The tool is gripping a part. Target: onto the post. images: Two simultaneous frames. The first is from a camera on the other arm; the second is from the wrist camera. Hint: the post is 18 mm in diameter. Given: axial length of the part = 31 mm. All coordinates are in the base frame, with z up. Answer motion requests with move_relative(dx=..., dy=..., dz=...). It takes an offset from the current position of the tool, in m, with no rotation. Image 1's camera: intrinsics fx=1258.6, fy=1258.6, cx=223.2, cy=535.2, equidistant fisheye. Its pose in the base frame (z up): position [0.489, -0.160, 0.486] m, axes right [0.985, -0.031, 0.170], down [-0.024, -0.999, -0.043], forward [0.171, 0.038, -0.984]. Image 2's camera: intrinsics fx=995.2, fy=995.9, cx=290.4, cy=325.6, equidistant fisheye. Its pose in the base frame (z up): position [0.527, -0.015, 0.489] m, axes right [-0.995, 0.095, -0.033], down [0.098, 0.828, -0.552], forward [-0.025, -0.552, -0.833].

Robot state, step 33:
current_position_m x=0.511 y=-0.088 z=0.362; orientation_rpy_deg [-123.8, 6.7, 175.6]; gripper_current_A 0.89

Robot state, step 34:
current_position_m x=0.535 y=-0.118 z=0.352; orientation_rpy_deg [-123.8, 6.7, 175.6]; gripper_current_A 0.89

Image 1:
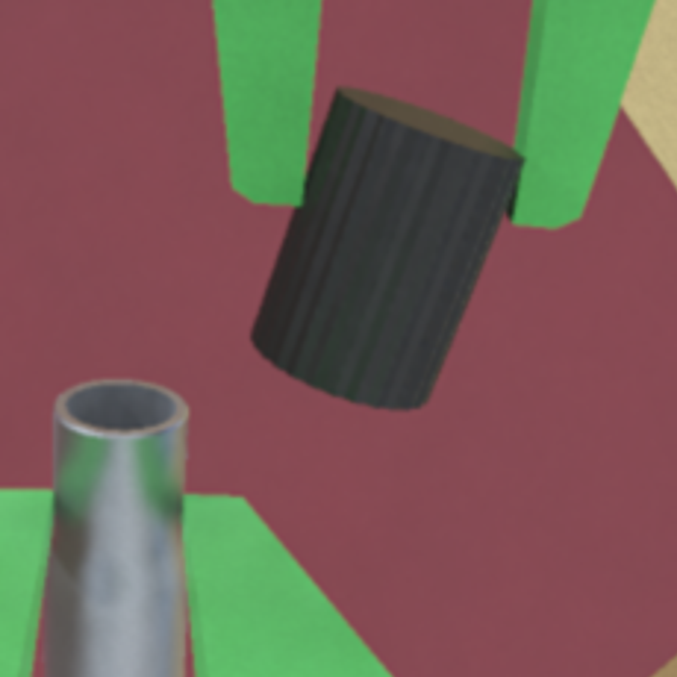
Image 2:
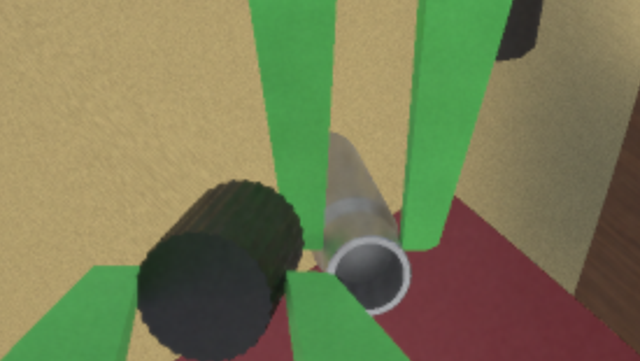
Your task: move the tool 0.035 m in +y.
move_relative(dx=0.000, dy=0.035, dz=0.000)
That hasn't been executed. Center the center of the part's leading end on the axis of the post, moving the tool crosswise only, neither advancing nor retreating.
move_relative(dx=-0.025, dy=0.008, dz=-0.013)
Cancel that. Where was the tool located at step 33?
x=0.511 y=-0.088 z=0.362
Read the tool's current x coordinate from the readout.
0.535 m
